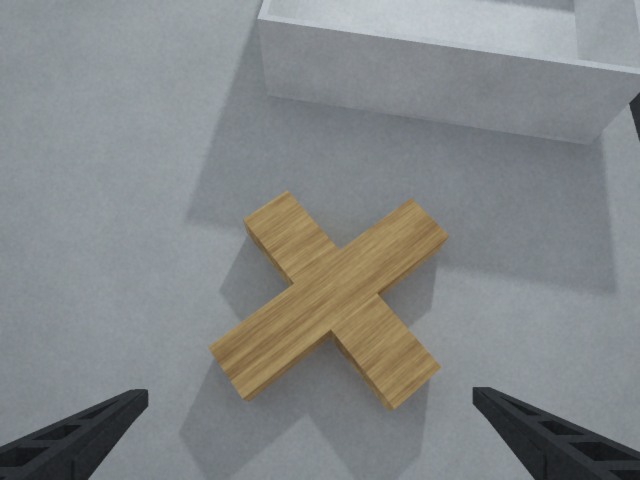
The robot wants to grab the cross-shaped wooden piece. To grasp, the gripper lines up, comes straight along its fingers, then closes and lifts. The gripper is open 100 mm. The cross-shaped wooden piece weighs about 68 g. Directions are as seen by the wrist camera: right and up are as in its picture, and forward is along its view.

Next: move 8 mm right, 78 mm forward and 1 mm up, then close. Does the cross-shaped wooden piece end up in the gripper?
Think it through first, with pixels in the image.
Open fingertips: (229, 337) and (433, 336)
Their height above the table: 5 mm
Way in: a finger hits the cross-shaped wooden piece at (220, 350).
Answer: No.
